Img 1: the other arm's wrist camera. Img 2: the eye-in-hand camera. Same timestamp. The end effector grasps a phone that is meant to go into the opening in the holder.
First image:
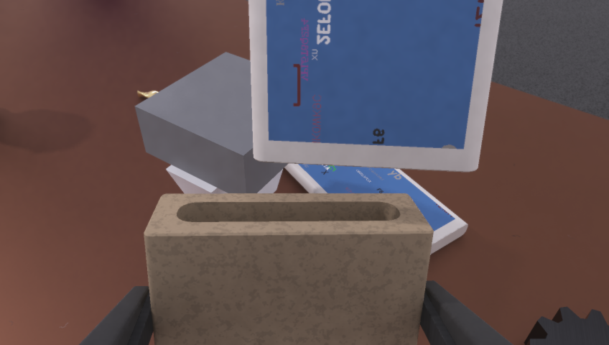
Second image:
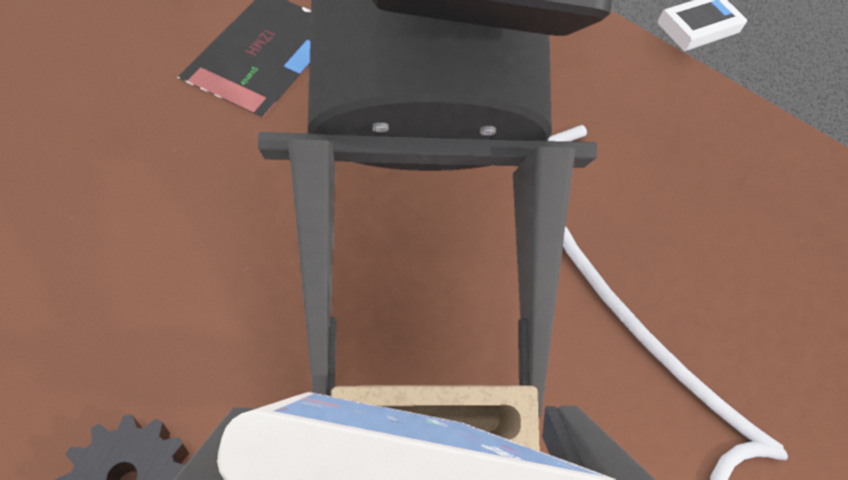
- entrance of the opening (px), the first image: [290, 211]
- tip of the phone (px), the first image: [363, 161]
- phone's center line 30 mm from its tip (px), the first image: [371, 15]
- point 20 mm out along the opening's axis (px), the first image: [292, 124]
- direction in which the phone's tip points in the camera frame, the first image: [-0.01, 0.93, 0.37]
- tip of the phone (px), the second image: [383, 422]
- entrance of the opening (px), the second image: [436, 422]
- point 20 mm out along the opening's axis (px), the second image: [444, 427]
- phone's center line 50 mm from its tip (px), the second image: [397, 438]
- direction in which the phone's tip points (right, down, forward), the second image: [-0.12, 0.20, 0.97]
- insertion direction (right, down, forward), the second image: [-0.09, 0.20, 0.98]
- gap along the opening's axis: 12.3 mm
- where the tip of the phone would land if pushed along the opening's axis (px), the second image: [382, 420]
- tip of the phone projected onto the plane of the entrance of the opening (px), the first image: [358, 212]

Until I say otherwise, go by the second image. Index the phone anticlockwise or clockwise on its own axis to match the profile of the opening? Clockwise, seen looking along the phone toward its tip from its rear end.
anticlockwise

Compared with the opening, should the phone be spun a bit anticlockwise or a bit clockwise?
anticlockwise

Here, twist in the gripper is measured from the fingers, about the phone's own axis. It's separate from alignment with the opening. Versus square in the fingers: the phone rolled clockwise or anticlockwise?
clockwise

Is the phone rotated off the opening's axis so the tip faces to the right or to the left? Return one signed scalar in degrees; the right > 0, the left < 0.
-1

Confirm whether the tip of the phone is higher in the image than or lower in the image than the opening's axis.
higher

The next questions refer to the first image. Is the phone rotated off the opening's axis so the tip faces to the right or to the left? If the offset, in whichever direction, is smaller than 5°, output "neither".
neither

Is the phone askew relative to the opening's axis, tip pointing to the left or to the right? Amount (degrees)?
right, 1°
